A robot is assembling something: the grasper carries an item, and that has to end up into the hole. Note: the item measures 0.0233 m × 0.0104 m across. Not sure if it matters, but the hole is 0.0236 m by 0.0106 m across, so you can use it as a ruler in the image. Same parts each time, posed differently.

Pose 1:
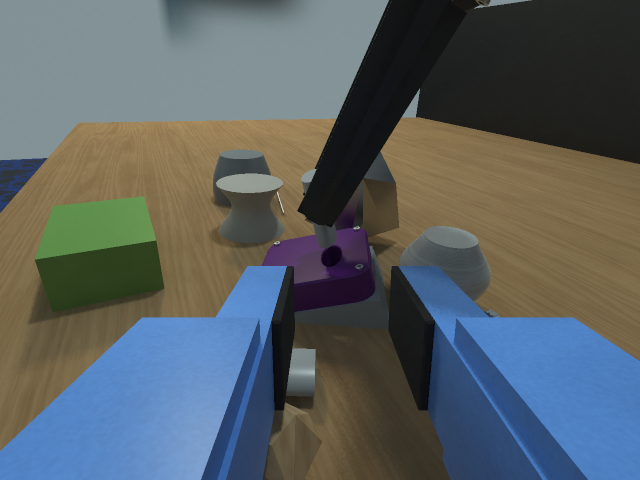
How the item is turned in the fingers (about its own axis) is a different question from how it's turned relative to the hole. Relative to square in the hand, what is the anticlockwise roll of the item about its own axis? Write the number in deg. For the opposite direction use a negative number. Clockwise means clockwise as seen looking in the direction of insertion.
0

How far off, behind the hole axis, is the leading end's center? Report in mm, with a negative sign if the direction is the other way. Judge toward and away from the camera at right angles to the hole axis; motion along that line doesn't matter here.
0.0

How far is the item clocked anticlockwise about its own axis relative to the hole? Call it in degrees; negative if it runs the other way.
0

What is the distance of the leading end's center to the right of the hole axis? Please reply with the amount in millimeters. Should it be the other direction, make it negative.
0.0
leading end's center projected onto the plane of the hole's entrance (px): (331, 255)
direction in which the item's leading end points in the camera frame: [0.23, 0.88, 0.41]

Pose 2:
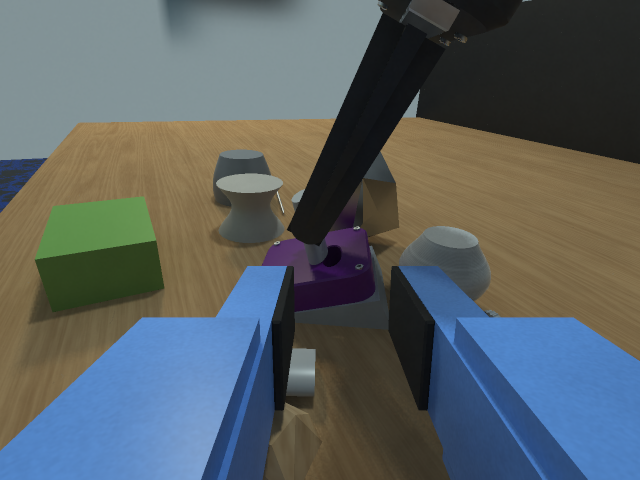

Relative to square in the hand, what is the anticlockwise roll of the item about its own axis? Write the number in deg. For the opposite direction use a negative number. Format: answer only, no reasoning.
0

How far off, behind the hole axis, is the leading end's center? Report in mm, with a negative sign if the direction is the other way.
+3.0

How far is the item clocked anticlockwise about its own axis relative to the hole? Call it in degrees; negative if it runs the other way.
-4

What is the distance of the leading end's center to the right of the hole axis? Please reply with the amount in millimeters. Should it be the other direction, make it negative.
-6.9
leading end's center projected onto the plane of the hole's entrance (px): (318, 255)
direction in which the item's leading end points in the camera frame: [0.23, 0.90, 0.37]

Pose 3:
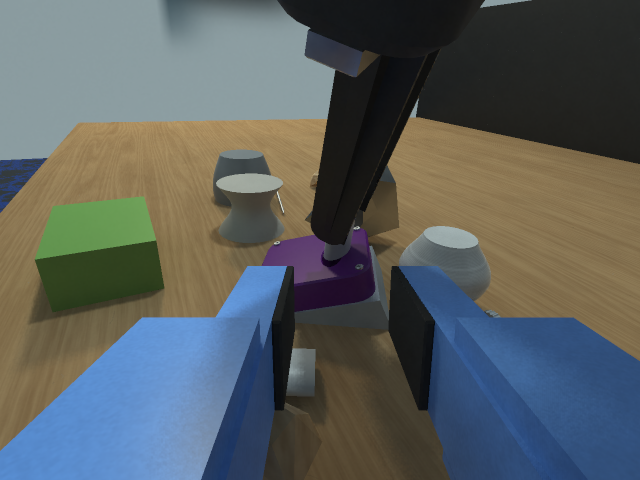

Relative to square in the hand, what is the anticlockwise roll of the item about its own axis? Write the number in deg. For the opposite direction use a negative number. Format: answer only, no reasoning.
-4

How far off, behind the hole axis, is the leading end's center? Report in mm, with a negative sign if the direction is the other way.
-0.8

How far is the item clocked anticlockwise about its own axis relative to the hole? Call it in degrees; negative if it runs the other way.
-27

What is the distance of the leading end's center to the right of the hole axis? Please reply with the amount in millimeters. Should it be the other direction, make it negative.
+3.6
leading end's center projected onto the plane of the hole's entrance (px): (338, 254)
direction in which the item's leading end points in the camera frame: [-0.11, 0.87, 0.48]

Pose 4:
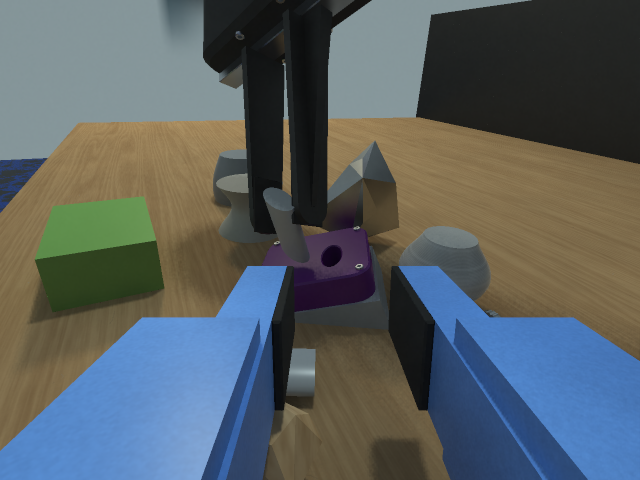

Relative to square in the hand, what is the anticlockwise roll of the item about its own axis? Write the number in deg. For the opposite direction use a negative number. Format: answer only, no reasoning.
-25

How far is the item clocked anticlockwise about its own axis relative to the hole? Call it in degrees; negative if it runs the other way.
+36

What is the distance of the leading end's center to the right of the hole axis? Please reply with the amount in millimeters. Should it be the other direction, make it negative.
-18.0
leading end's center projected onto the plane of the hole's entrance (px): (299, 263)
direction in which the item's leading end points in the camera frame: [0.18, 0.71, 0.69]

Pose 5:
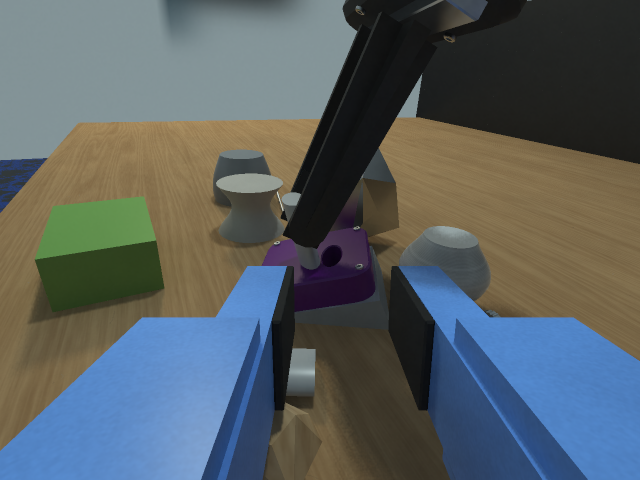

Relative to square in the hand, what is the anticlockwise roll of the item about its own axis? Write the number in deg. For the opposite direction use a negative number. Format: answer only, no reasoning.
+8

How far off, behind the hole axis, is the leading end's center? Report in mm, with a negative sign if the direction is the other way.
-2.7

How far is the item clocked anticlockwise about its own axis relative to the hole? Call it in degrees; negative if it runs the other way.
+20

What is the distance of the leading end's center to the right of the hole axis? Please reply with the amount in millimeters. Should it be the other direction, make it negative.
-12.1
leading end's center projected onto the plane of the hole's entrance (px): (310, 263)
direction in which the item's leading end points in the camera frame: [0.22, 0.89, 0.41]

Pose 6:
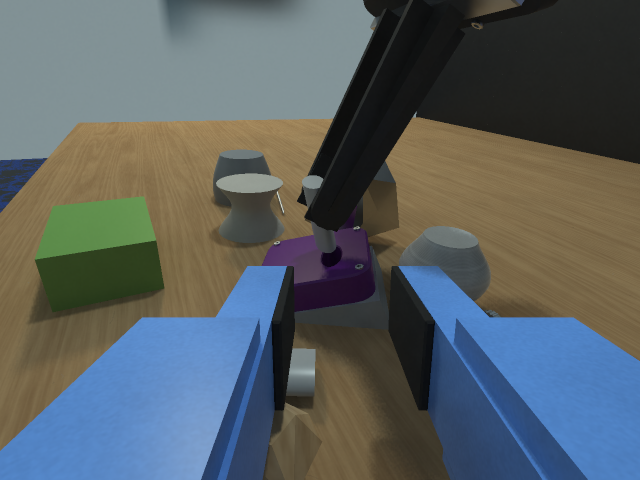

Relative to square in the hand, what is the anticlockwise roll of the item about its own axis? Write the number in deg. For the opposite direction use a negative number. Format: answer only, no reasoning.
0

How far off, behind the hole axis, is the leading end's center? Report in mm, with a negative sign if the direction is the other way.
+1.1

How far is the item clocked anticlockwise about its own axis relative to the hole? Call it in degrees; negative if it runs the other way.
+15

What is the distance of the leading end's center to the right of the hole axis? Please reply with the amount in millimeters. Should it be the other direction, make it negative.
-1.5
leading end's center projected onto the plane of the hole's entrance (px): (328, 255)
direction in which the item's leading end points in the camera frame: [0.19, 0.88, 0.44]

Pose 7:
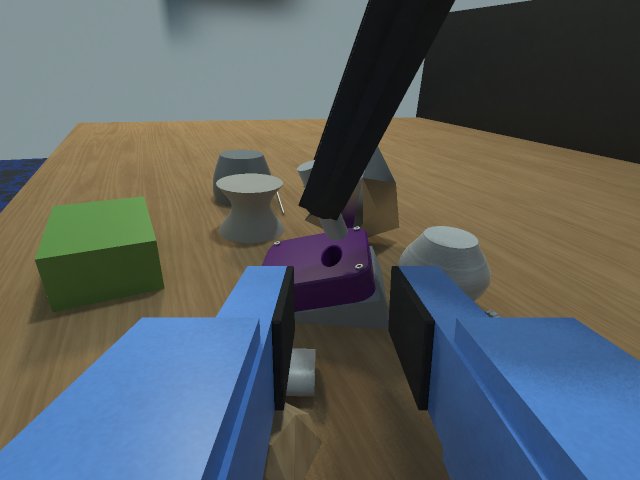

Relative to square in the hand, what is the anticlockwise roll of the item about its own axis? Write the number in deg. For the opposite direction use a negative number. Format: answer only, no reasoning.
+17

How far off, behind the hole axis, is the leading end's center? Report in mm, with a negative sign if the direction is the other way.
-14.0

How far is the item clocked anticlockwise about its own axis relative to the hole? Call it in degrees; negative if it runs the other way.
+17

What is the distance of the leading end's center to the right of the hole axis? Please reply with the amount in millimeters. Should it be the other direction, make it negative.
+5.1
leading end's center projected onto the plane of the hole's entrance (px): (344, 265)
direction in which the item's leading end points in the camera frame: [0.39, 0.86, 0.34]
